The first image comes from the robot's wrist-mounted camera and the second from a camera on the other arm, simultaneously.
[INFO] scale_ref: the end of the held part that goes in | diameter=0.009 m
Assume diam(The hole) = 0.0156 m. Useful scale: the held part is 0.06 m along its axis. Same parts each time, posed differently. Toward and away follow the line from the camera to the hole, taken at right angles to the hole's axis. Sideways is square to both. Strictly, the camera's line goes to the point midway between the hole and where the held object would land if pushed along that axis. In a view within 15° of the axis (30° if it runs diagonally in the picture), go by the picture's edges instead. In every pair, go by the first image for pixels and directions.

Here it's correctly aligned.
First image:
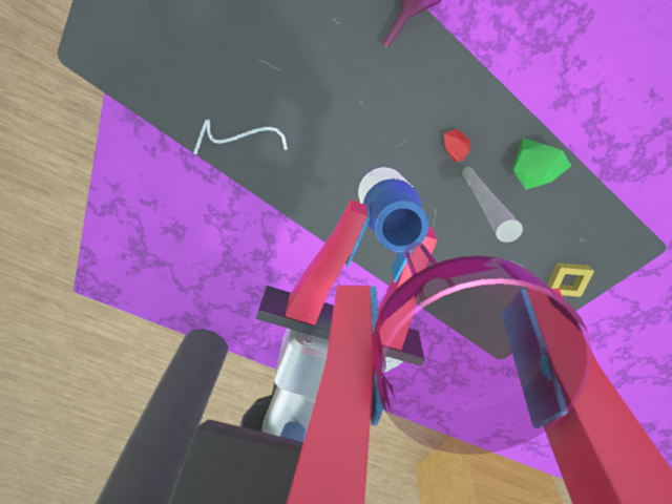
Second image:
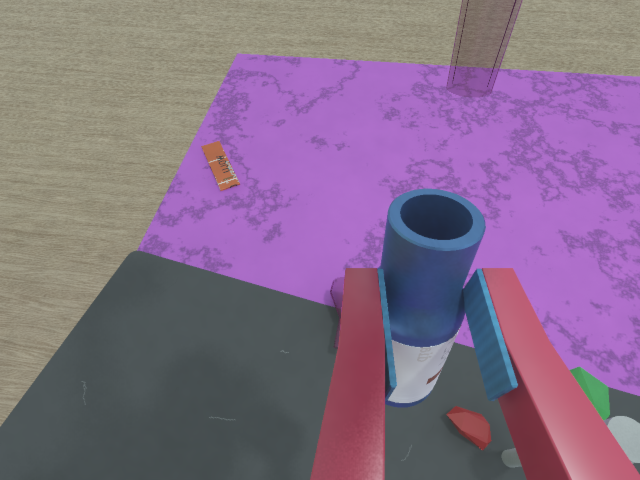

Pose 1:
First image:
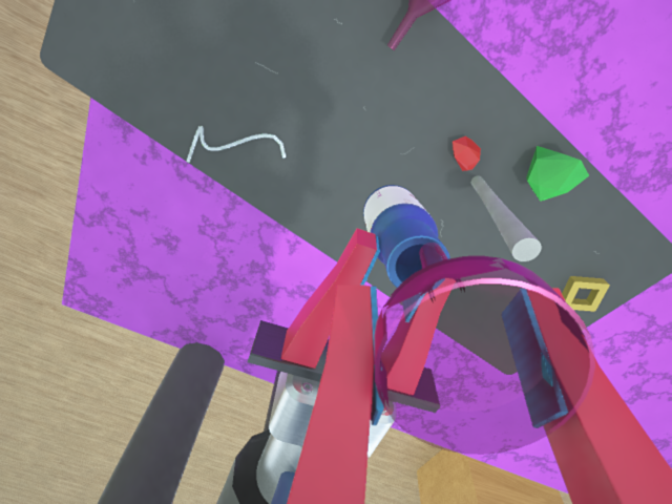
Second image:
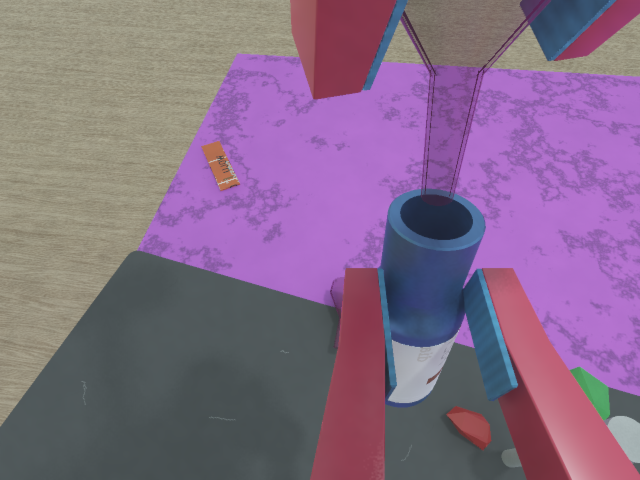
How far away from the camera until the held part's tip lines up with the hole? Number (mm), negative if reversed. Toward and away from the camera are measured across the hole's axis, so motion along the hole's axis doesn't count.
2.6
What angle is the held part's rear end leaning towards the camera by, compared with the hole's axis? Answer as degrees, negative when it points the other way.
3
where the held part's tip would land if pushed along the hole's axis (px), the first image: (430, 251)
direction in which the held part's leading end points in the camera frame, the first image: [0.09, -0.35, 0.93]

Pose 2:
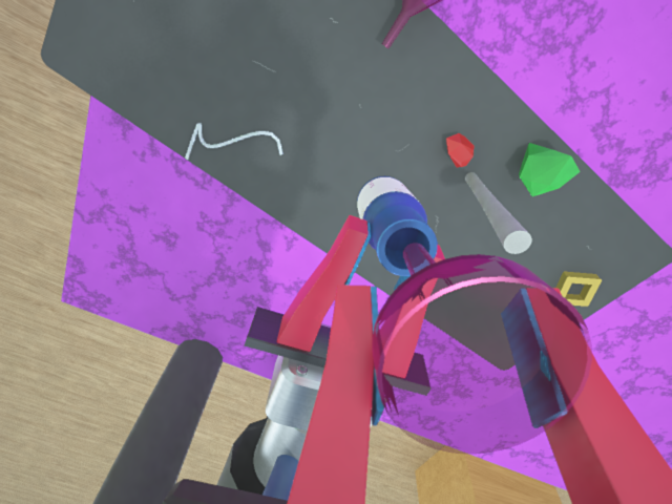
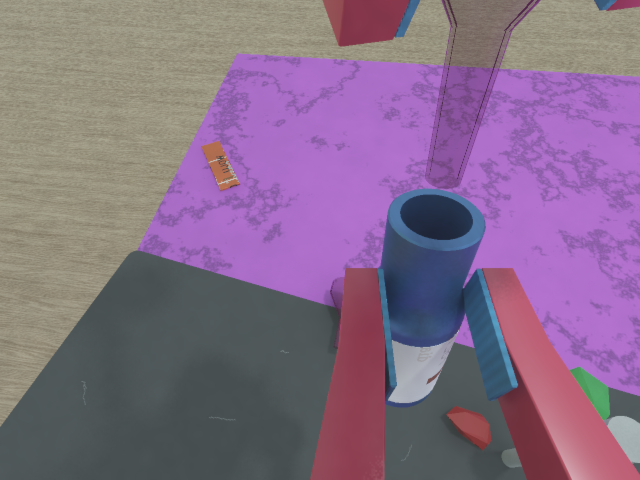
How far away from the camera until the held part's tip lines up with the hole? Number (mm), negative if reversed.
1.0
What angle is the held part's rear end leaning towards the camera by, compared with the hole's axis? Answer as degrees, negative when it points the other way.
0
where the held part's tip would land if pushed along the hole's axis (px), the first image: (409, 244)
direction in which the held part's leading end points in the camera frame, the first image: [-0.01, -0.34, 0.94]

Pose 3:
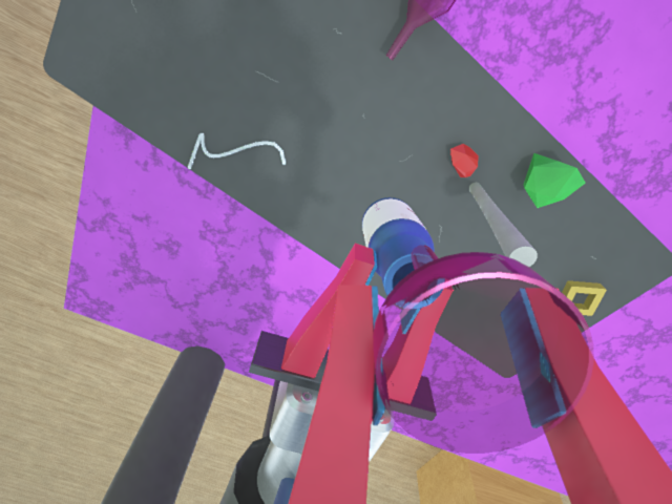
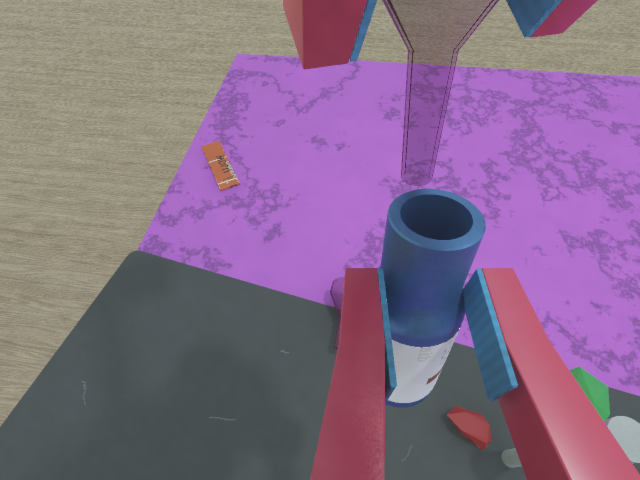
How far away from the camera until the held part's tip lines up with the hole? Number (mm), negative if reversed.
9.2
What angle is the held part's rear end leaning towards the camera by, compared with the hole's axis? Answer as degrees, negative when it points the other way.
3
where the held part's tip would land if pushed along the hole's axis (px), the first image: (420, 252)
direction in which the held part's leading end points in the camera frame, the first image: [0.04, -0.32, 0.95]

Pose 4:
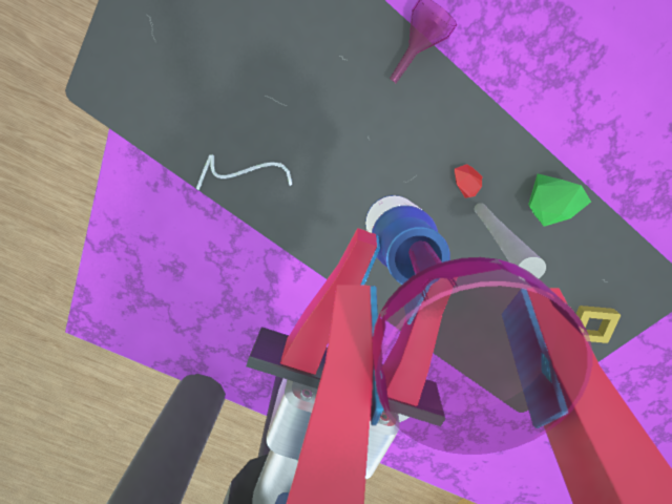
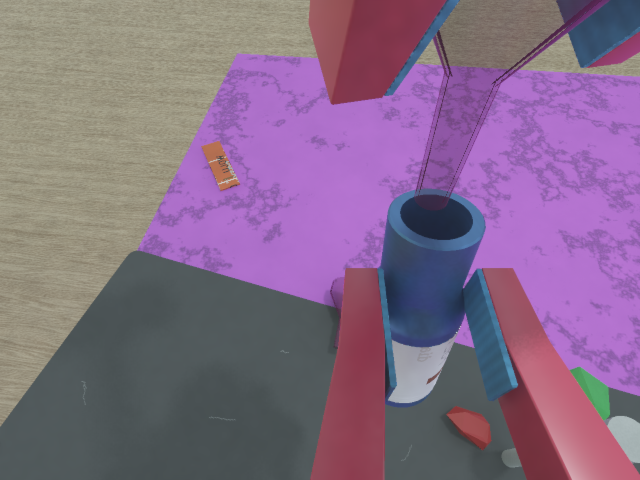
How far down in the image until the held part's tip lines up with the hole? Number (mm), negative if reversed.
3.0
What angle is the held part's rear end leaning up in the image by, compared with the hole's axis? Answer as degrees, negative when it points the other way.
-7
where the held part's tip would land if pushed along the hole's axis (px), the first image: (418, 249)
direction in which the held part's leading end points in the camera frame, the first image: [0.03, -0.36, 0.93]

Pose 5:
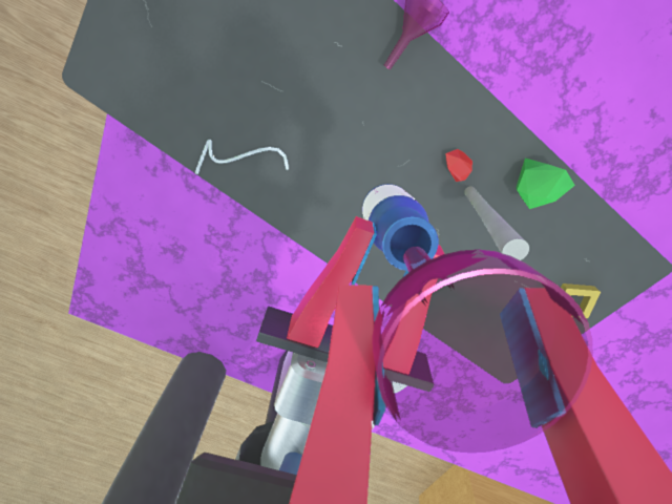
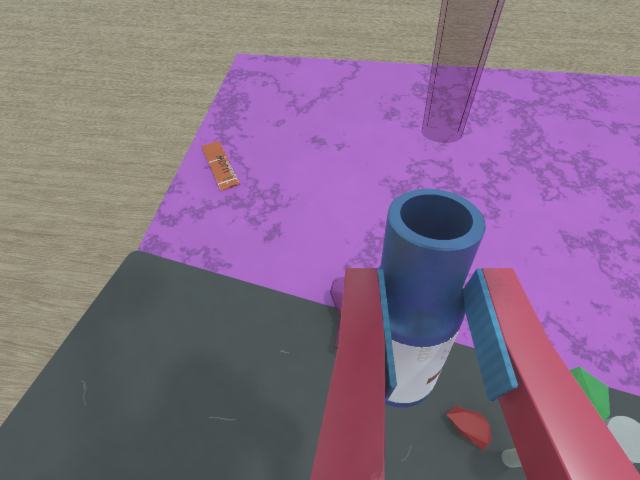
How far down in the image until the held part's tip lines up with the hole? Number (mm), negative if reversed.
1.4
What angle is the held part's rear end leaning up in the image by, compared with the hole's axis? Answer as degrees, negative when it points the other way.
0
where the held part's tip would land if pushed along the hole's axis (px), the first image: (404, 241)
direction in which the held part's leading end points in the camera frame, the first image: [0.00, -0.31, 0.95]
